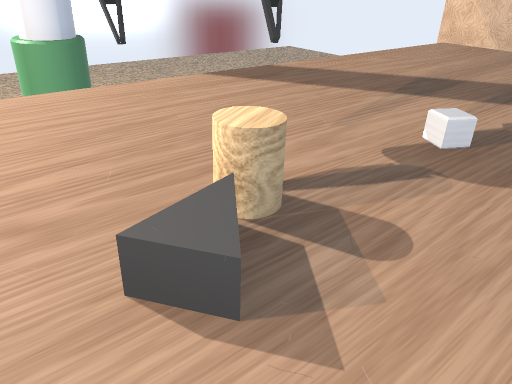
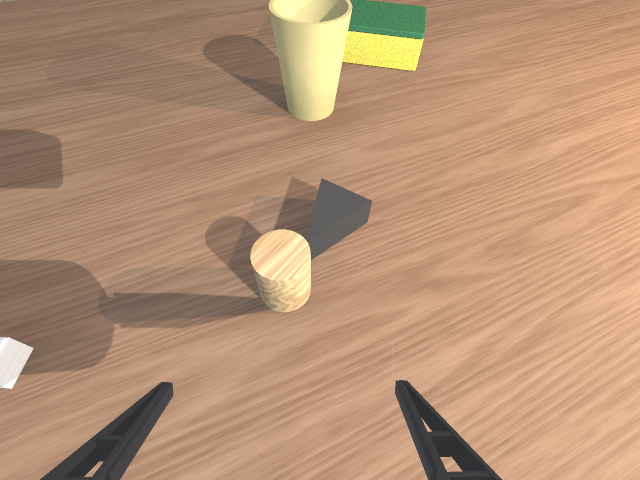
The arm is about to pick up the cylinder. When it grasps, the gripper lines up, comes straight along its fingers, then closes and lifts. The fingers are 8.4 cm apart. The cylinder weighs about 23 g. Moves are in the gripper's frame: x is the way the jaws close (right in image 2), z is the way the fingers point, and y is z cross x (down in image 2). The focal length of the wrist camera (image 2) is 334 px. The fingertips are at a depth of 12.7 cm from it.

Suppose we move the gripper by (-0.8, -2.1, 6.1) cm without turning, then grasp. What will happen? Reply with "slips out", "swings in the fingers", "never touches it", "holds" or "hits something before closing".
slips out
